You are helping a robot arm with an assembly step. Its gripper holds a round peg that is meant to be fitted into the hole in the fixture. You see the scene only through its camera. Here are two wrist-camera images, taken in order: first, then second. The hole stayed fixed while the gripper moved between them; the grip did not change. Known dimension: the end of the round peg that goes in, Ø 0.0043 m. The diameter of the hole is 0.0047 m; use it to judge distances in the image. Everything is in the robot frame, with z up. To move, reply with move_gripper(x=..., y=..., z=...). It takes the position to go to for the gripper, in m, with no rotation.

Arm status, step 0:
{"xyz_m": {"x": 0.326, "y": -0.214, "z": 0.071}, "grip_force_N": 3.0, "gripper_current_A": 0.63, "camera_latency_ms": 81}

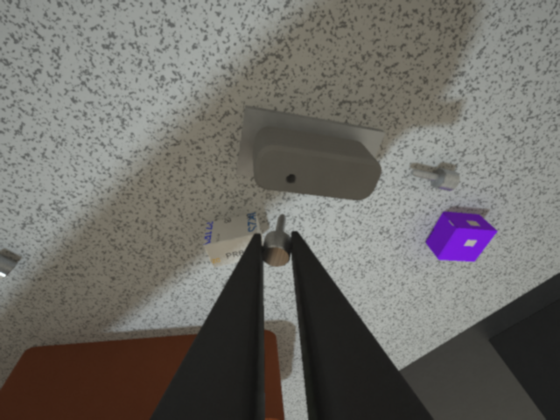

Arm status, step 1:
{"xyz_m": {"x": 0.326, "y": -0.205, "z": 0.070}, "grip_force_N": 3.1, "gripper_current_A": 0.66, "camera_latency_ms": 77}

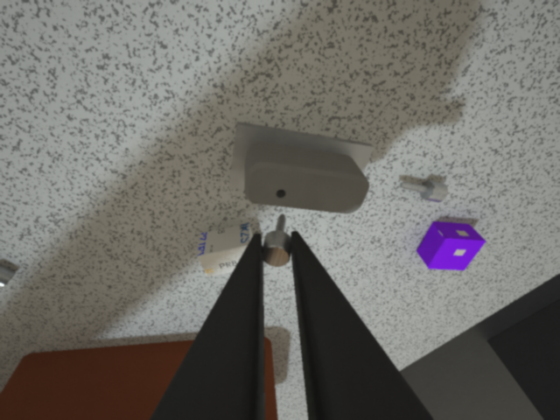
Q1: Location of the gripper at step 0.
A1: {"x": 0.326, "y": -0.214, "z": 0.071}

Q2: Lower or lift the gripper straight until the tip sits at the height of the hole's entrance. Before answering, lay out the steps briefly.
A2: Now at {"x": 0.326, "y": -0.205, "z": 0.070}
Move by {"x": 0.000, "y": 0.000, "z": -0.003}
x: 0.326 + 0.000 = 0.326
y: -0.205 + 0.000 = -0.205
z: 0.070 - 0.003 = 0.067
Answer: move_gripper(x=0.326, y=-0.205, z=0.067)

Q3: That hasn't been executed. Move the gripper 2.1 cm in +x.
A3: move_gripper(x=0.347, y=-0.205, z=0.070)
